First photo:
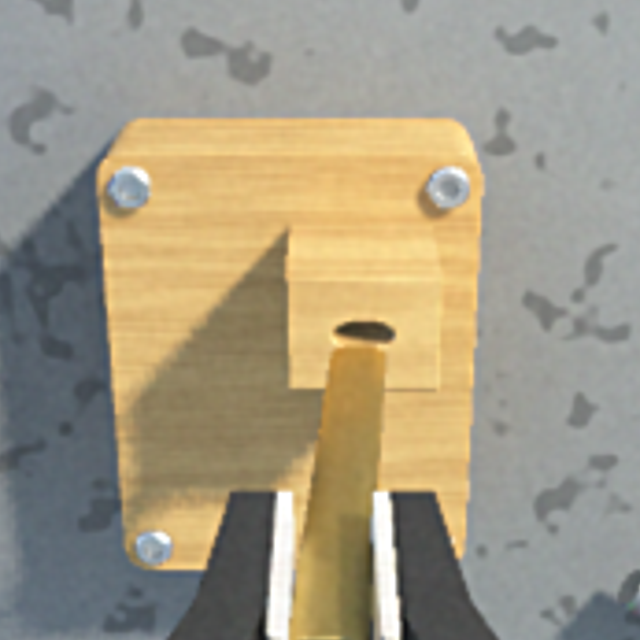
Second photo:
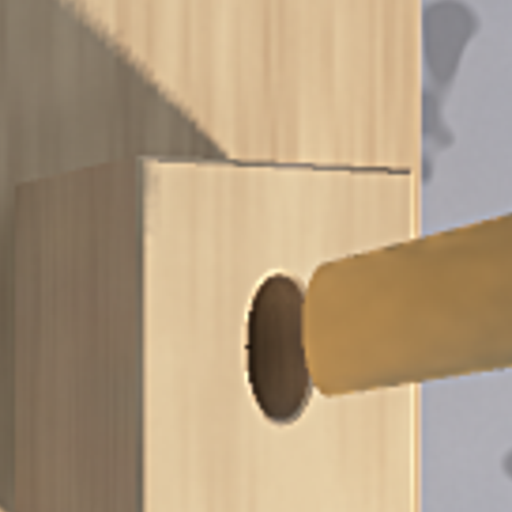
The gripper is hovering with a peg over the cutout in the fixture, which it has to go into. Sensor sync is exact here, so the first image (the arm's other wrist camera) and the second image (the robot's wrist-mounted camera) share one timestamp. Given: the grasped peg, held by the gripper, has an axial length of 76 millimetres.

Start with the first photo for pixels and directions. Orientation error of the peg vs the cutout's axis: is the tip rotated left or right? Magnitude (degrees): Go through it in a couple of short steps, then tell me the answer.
Tip at [358, 355]
50 mm back along its center line: [340, 519]
If it were straight, that would be at [365, 524]
The difference has a component of 24.9 px left
At about 8.94 px/mm, that's 24.9 / 8.94 = 2.8 mm
Its back end leans asin(2.8 / 50) = 3° that way, so its tip points right
Answer: right, 3°
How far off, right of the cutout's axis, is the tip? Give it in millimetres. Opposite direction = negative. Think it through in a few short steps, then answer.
Tip at [358, 355], cutout at [363, 335]
Gap along the axis ≈ 7.7 mm
Pushed straight in, it lands at [357, 335]
Its miss has a component of 5.7 px left
Scale that way ≈ 6.75 px/mm
Offset = 5.7 / 6.75 = 0.8 mm
Answer: -0.8
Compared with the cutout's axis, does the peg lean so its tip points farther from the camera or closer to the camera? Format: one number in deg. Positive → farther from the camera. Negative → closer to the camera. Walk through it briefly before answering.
If it were straight, the peg would be seen about 22° from end-on
It's seen about 22° from end-on
Its back end leans 22 - 22 = 0°
Answer: 0
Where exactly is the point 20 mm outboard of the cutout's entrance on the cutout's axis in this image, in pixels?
[366, 389]
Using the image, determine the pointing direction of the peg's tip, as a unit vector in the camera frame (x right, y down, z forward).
[0.06, -0.44, 0.89]
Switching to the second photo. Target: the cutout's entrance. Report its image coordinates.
[280, 347]
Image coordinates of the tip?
[327, 330]
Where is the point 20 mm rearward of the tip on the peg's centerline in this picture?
[468, 299]
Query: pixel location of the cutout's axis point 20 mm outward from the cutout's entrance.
[408, 339]
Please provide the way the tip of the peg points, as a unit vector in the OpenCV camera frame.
[-0.55, 0.06, 0.83]
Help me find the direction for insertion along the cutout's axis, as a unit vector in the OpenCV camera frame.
[-0.54, 0.00, 0.84]
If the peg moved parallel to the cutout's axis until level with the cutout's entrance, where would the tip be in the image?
[280, 333]
